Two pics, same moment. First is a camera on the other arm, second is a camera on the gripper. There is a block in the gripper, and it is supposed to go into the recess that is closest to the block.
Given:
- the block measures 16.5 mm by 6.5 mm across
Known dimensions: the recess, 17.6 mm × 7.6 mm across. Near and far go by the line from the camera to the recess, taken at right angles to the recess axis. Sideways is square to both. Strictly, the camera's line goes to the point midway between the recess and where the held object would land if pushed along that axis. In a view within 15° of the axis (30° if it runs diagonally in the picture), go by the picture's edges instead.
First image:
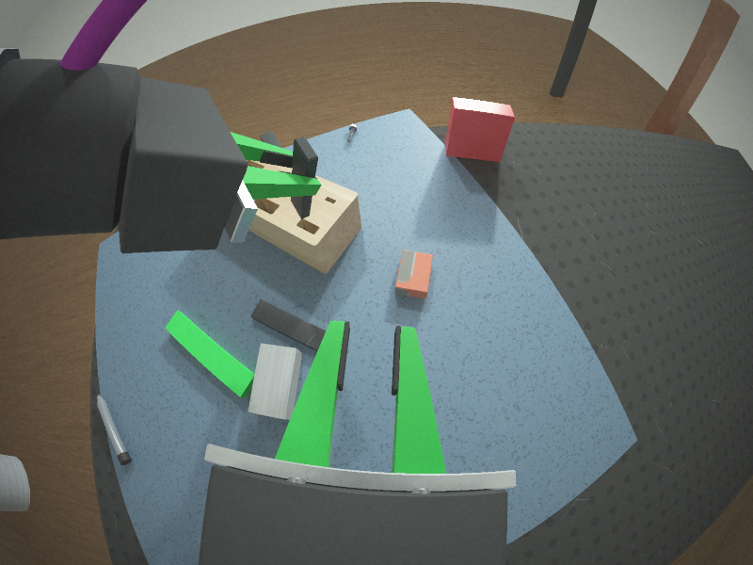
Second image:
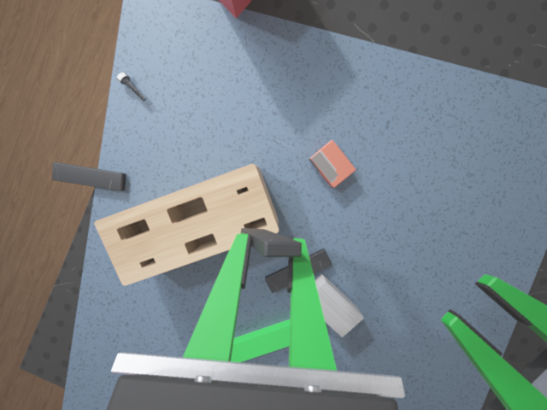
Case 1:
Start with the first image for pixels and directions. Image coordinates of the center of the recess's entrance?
[307, 226]

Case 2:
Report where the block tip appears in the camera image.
[300, 208]

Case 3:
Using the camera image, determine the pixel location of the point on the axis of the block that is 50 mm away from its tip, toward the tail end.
[304, 164]

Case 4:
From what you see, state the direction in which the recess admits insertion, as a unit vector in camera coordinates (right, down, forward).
[0.03, 0.43, 0.90]

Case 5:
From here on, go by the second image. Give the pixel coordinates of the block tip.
[252, 233]

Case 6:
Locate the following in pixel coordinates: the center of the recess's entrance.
[255, 225]

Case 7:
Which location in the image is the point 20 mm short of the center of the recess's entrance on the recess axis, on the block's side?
[252, 231]

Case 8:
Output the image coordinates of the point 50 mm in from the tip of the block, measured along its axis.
[273, 244]

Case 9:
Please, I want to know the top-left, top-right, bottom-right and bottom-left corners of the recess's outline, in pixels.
[243, 224], [264, 216], [267, 226], [246, 233]

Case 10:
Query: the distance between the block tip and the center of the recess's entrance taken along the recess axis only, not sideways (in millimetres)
21.5 mm

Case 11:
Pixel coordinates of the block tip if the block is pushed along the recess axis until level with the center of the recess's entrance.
[255, 226]

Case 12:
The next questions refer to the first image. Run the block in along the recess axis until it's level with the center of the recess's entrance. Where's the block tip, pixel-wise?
[306, 226]

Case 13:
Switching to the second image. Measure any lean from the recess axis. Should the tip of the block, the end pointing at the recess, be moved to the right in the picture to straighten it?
Yes

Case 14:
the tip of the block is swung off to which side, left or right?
left

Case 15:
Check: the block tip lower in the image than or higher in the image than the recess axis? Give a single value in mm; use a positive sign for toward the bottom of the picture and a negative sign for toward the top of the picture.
0.8

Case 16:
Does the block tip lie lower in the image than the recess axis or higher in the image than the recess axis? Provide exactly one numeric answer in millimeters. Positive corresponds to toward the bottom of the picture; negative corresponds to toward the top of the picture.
0.8

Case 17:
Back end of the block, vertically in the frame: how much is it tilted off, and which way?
7°, up

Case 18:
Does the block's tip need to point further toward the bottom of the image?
No

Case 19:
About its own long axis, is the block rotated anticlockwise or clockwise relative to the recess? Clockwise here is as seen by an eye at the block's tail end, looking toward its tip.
Clockwise

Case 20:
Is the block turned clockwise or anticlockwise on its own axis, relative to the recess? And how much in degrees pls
Clockwise, 25°
